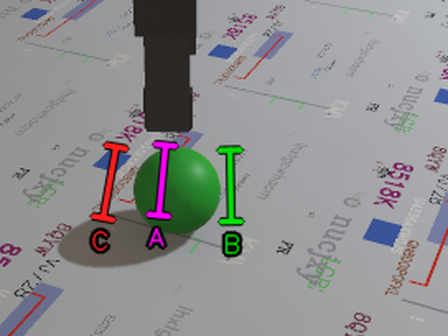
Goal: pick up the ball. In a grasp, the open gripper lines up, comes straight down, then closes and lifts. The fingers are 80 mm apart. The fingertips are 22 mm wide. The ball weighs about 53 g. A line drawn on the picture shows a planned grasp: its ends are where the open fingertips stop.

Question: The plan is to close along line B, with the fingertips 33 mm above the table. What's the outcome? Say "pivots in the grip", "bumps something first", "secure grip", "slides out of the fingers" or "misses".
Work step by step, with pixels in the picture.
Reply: Open fingertips: (231, 221) and (230, 150)
Way in: clear.
The fingers overlap it by 10 mm from their tips.
They meet a corner or a slope.
That's too steep for friction to hold.
Answer: slides out of the fingers
